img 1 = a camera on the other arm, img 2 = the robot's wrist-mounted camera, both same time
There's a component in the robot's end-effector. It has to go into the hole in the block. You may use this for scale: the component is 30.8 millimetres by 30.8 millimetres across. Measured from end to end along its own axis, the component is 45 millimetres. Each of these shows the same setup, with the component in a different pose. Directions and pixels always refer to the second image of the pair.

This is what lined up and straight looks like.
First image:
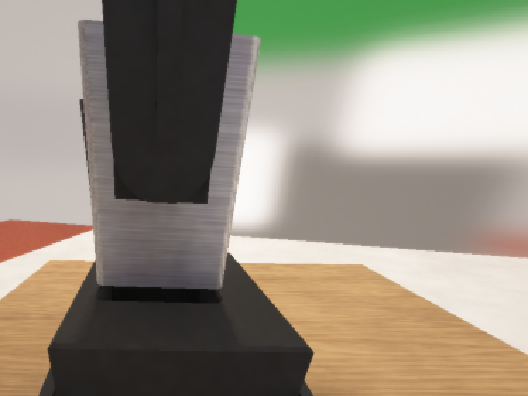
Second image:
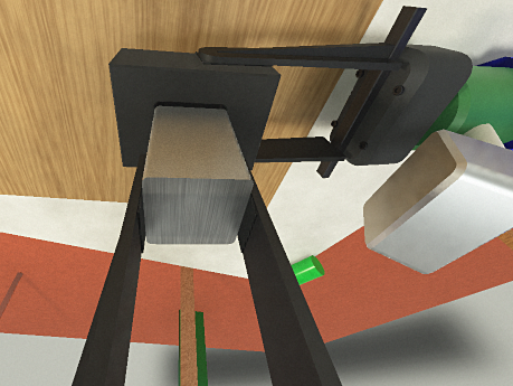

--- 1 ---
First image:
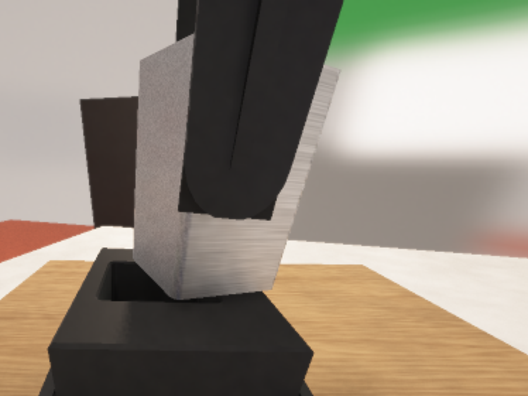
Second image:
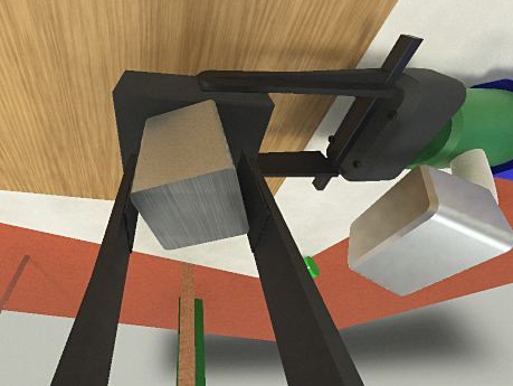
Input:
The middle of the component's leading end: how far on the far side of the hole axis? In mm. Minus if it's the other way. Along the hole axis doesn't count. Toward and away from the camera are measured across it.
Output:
-11.4
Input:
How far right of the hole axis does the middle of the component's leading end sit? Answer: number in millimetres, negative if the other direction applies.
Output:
+1.2
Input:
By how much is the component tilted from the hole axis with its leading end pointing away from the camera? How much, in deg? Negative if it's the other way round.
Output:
+2
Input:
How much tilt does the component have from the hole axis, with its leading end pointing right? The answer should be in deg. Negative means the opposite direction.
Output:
-2
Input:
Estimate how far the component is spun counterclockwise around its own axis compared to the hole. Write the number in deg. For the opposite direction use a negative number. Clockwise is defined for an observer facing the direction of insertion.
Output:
+21
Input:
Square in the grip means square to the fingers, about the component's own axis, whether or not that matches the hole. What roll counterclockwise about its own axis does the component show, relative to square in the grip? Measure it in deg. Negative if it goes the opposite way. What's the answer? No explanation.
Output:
+21
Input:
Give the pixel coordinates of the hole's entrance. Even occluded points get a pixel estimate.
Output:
[186, 154]

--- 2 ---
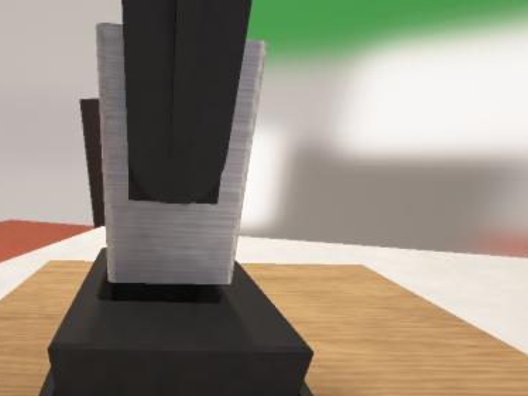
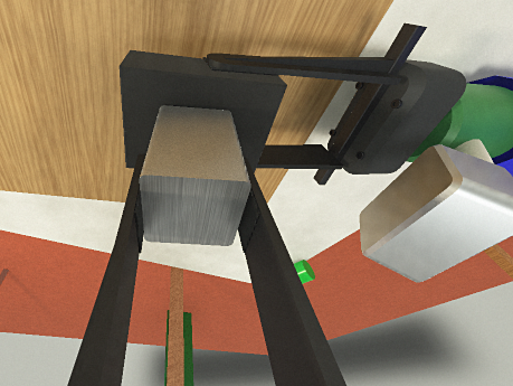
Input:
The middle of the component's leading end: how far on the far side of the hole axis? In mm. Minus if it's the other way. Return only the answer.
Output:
-2.1
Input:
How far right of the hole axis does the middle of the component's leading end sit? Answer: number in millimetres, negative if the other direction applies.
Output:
-0.3
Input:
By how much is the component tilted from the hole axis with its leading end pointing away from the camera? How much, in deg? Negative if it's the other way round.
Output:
+1
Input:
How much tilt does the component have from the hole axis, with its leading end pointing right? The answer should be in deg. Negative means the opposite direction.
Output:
+3
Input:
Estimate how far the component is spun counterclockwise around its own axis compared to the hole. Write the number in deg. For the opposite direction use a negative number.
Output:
+3
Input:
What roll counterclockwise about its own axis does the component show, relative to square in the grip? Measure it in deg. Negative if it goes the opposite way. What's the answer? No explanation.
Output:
0
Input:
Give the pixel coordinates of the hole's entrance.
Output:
[193, 139]

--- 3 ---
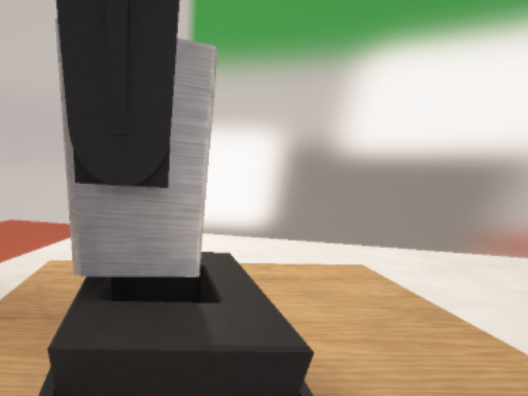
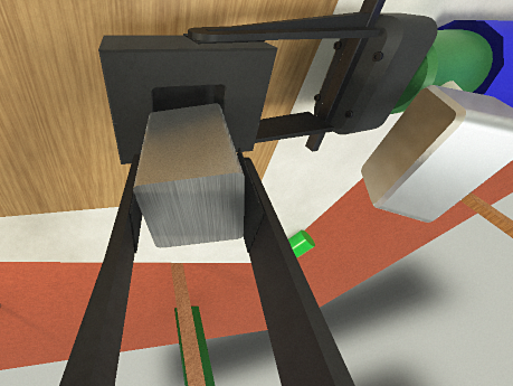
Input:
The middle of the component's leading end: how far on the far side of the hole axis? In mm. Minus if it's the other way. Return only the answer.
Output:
+6.8
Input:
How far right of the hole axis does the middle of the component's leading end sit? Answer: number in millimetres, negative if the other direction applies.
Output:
-3.2
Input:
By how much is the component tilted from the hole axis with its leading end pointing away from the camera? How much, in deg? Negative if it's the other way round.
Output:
+4
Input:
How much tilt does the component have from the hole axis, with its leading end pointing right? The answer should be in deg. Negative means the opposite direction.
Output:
+9
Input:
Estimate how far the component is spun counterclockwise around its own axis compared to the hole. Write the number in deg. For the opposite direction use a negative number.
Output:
+9
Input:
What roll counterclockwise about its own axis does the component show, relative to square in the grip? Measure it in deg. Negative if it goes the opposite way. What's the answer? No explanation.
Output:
+12
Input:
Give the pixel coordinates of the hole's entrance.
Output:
[189, 120]

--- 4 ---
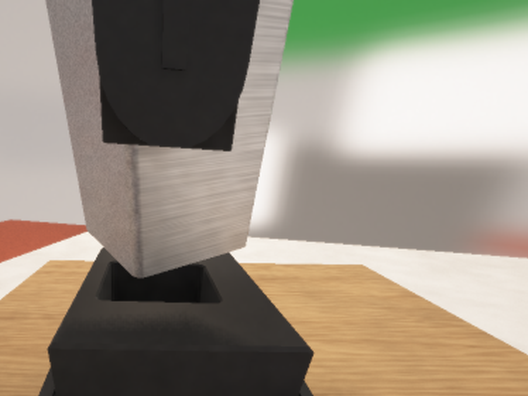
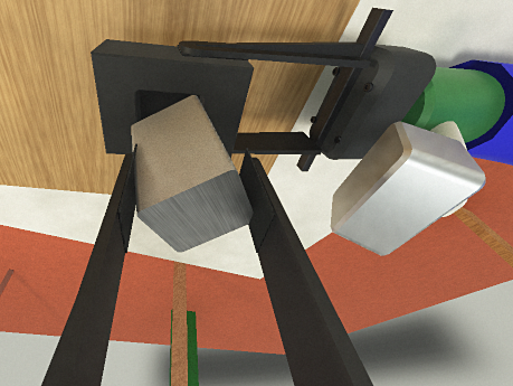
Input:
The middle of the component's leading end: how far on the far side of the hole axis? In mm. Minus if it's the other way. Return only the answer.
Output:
-0.5
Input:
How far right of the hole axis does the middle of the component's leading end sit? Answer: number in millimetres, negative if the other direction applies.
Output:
+4.4
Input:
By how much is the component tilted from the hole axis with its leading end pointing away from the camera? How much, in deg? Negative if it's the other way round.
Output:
-3
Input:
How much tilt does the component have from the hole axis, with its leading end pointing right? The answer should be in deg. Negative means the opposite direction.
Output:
-11
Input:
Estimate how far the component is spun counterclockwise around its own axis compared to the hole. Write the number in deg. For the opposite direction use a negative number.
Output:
+29
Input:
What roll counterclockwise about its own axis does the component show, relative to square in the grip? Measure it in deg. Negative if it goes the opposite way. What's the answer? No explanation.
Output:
+27
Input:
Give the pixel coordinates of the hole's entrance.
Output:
[168, 123]

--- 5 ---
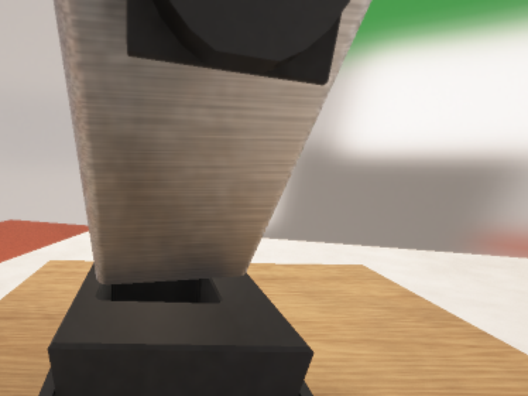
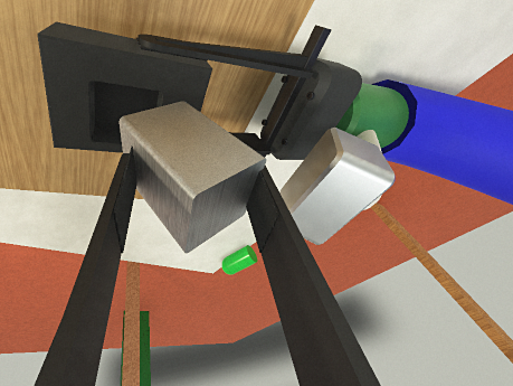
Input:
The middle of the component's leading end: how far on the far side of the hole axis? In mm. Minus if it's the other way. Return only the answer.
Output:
+1.4
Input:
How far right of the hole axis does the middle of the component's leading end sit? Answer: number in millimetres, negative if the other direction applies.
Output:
+13.2
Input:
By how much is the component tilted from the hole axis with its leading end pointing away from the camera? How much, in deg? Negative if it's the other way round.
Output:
-2
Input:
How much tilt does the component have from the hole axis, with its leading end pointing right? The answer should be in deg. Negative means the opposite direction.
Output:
-27
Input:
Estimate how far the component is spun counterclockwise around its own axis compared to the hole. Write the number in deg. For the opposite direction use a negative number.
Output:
+9
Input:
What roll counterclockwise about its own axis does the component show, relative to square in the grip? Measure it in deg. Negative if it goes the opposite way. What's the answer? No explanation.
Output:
-1
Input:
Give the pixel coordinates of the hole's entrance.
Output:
[125, 118]
